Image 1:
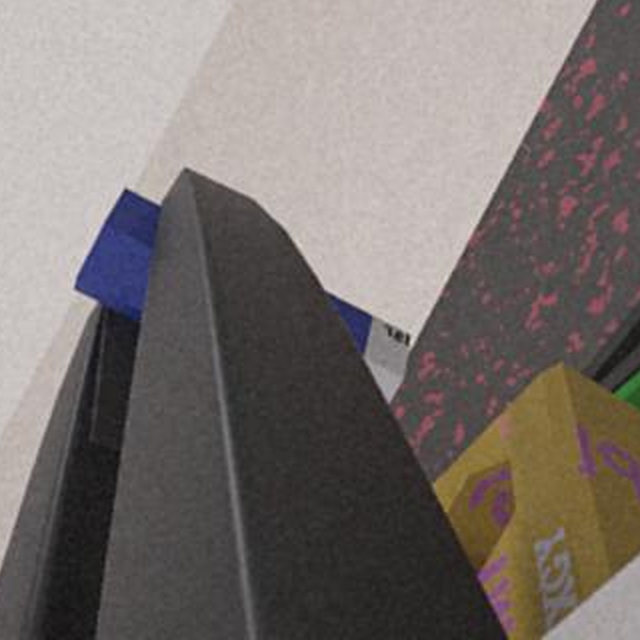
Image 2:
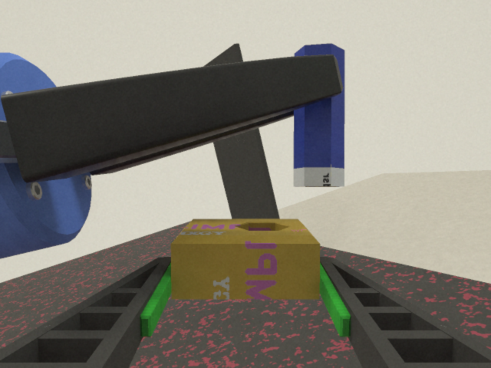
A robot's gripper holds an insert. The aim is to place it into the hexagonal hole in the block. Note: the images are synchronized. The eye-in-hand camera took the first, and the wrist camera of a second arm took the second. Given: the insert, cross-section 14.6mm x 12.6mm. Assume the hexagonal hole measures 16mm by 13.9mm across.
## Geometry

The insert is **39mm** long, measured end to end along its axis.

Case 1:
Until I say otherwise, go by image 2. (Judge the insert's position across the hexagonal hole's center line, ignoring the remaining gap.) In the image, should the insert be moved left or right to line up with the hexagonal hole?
Left
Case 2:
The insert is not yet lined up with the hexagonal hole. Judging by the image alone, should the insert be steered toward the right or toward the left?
Toward the left
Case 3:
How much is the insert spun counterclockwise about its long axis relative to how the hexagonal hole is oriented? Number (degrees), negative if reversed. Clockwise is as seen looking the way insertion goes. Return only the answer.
-12.9
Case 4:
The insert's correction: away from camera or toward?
Toward the camera.
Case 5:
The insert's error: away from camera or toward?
Away from the camera.
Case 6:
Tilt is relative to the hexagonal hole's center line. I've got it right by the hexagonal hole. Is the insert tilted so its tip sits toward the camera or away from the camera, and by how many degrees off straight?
Tip toward the camera, 5.0°
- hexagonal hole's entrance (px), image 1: [470, 522]
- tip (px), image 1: [382, 385]
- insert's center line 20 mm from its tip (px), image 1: [237, 310]
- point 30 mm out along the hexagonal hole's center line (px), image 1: [235, 380]
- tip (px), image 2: [318, 186]
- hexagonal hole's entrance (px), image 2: [262, 226]
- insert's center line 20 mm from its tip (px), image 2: [318, 117]
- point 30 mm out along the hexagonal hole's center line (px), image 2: [263, 121]
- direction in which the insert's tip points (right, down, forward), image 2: [-0.01, 1.00, -0.02]
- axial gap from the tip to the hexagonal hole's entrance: 11.4 mm
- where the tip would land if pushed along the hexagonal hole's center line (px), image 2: [318, 225]
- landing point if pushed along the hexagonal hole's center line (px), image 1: [460, 432]
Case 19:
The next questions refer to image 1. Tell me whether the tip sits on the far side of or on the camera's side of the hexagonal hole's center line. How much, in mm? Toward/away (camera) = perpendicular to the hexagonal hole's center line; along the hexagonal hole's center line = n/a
13.9 mm to the far side
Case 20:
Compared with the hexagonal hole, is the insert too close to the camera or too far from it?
Too far
